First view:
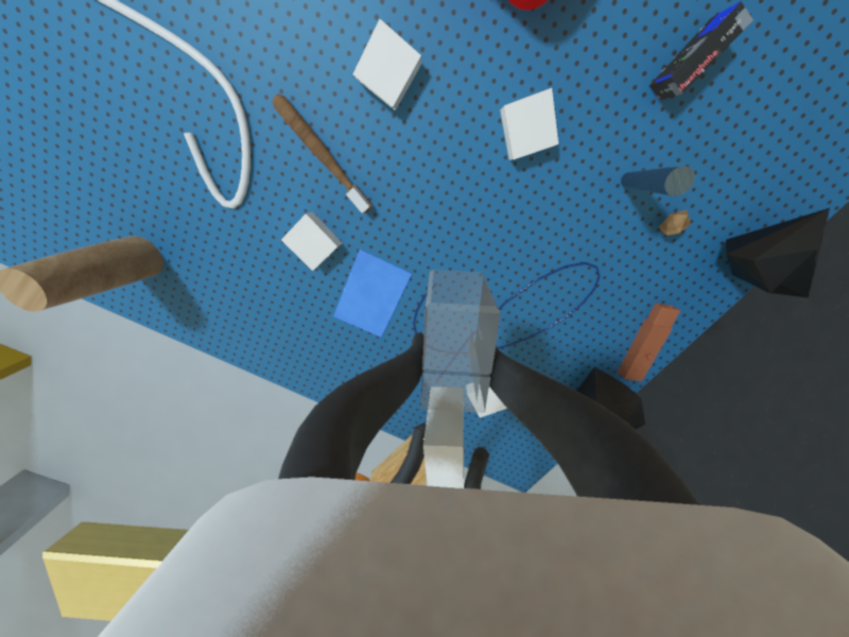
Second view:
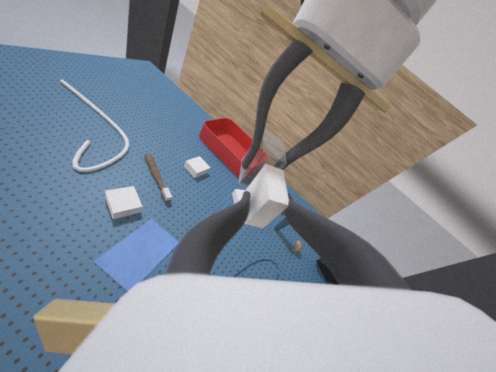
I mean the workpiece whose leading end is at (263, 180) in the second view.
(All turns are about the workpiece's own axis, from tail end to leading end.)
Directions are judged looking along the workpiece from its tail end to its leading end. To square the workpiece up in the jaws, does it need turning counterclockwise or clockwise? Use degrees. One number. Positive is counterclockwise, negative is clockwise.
+25
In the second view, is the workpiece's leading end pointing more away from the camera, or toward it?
Away
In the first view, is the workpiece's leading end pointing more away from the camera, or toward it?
Toward
